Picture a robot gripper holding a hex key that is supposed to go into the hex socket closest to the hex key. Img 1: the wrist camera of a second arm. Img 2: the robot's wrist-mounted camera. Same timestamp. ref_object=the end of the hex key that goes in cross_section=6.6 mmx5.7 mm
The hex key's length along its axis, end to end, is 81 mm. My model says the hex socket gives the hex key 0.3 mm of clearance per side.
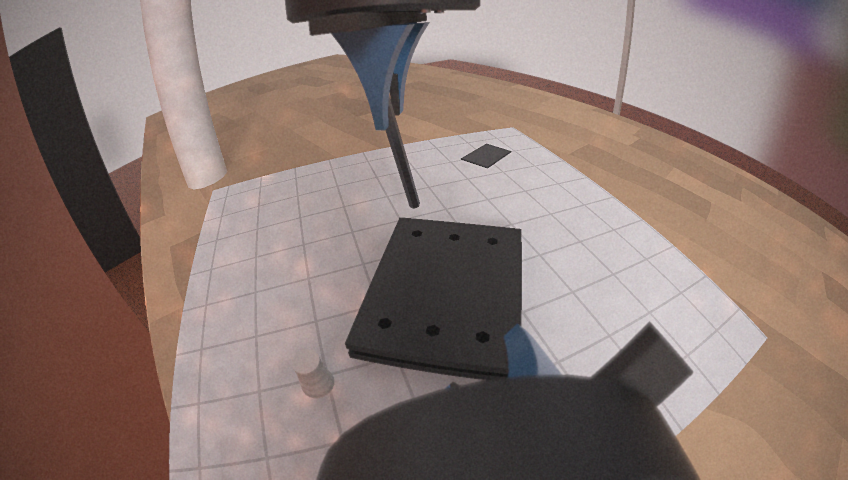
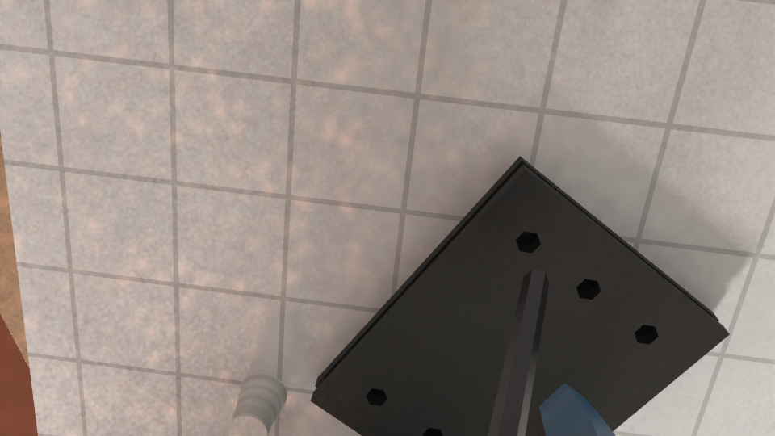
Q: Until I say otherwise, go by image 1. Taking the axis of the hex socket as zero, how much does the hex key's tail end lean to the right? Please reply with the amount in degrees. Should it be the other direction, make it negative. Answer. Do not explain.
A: -10
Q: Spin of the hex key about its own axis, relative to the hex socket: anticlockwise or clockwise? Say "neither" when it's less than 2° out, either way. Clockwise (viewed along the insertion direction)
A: neither
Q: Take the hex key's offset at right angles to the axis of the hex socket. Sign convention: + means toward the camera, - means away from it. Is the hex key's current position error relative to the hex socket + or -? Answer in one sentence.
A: The error is +.
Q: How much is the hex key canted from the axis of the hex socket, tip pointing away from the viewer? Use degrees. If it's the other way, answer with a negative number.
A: +10
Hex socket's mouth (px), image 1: (417, 233)
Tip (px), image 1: (414, 205)
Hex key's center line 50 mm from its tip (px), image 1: (393, 134)
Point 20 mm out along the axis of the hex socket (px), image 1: (415, 206)
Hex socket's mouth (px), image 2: (528, 242)
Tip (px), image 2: (536, 278)
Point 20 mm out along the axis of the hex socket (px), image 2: (537, 274)
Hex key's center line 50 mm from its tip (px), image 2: (510, 415)
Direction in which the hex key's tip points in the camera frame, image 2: [0.29, -0.44, 0.85]
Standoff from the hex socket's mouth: 21.6 mm
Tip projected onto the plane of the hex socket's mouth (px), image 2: (526, 244)
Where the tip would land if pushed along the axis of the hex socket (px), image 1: (416, 234)
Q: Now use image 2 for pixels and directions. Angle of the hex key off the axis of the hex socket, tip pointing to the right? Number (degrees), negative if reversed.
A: +14
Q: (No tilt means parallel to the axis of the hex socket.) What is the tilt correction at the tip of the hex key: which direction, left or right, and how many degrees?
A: Left, 14°
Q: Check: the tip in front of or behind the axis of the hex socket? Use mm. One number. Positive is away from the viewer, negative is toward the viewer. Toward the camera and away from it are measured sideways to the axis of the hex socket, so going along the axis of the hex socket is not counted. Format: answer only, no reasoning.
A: +0.4
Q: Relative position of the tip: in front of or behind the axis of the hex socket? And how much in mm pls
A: Behind, 0.4 mm
